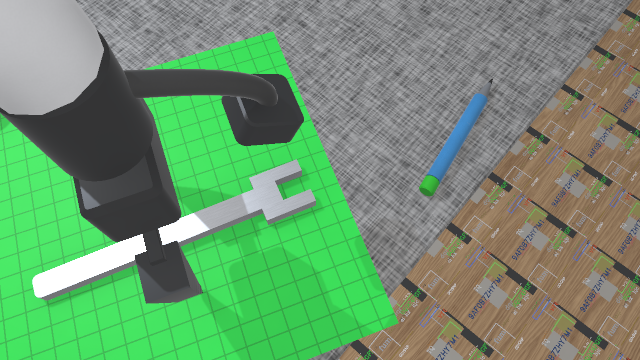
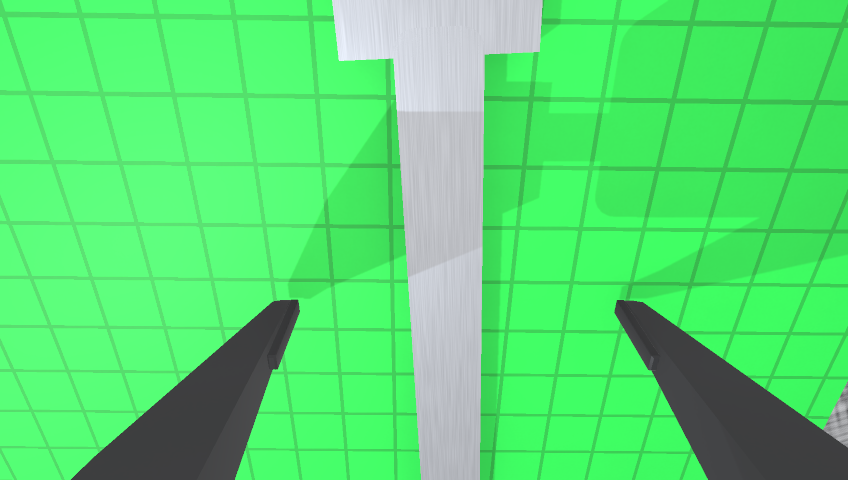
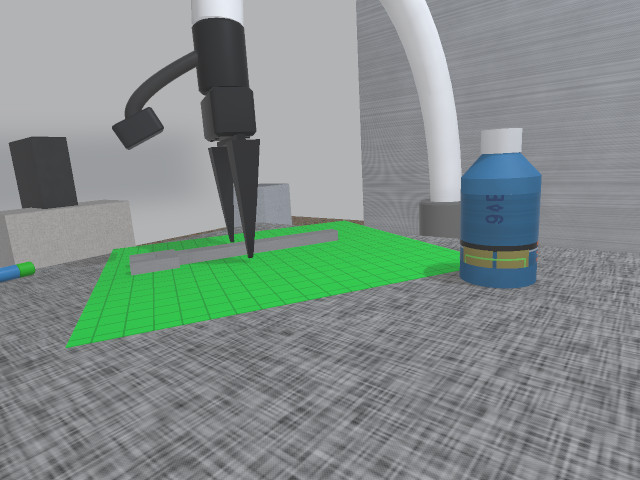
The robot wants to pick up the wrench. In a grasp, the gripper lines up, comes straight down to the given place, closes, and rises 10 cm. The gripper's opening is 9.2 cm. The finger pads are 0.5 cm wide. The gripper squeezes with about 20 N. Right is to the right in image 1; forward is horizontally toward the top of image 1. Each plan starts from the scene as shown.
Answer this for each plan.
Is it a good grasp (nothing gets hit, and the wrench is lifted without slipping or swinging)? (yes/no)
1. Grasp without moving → yes
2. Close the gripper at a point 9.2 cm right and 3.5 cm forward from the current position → no
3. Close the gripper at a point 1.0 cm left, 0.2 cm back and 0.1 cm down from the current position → yes
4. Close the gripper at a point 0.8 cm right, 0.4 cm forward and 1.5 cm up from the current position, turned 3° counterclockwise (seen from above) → no
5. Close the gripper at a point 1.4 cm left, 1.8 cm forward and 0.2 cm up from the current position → yes
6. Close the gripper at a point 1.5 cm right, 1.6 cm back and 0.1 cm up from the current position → yes
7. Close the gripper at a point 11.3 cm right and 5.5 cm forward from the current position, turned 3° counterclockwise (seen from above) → no
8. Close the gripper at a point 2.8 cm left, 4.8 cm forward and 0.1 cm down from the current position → no
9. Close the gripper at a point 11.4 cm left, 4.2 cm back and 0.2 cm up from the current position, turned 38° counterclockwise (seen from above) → no
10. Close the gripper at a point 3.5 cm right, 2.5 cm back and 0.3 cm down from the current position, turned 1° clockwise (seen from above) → no
